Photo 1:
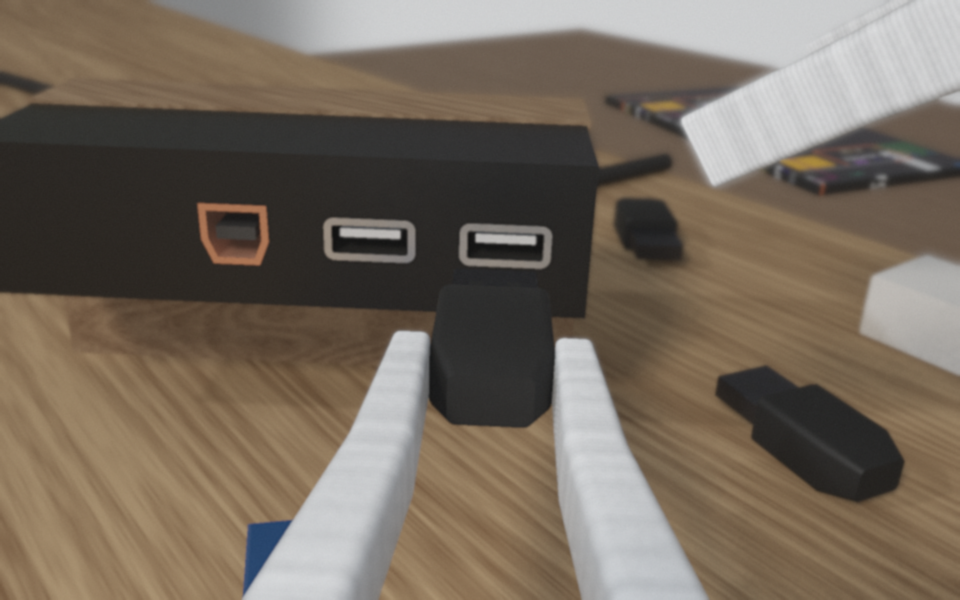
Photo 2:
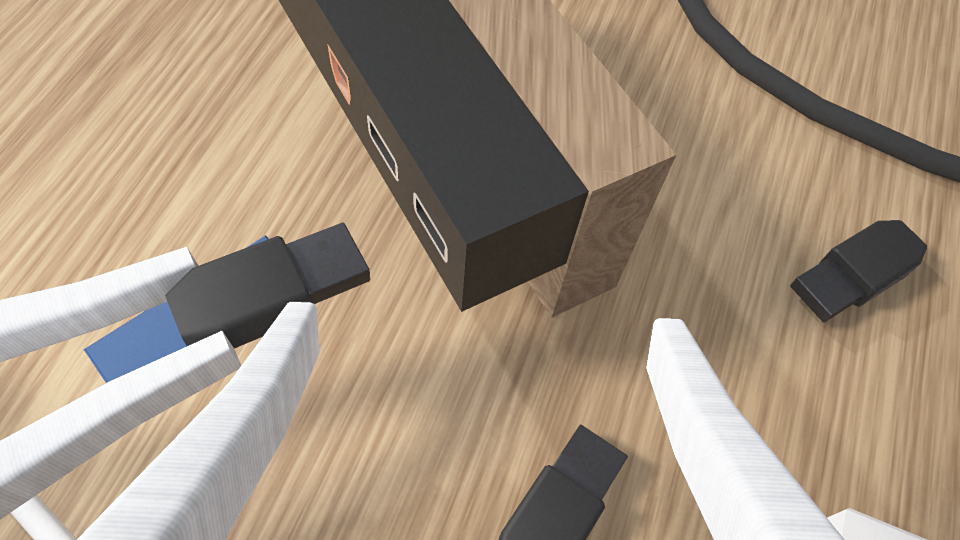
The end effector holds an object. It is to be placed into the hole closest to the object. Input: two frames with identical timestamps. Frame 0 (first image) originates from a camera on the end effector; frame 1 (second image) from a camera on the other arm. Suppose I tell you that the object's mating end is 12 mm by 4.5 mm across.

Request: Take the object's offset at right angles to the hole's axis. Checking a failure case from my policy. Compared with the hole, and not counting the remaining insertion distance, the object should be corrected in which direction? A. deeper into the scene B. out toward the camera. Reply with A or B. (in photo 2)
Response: B
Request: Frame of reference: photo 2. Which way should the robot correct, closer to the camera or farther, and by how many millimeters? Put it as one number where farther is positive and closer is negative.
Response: -0.7 mm
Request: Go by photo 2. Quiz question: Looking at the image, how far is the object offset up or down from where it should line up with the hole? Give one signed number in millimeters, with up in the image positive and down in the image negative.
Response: +1.3 mm
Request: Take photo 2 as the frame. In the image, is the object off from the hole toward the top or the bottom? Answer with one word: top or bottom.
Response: top
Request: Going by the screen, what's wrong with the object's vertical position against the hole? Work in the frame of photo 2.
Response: It's high
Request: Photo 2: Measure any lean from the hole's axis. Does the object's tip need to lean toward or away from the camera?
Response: It needs to lean toward the camera.
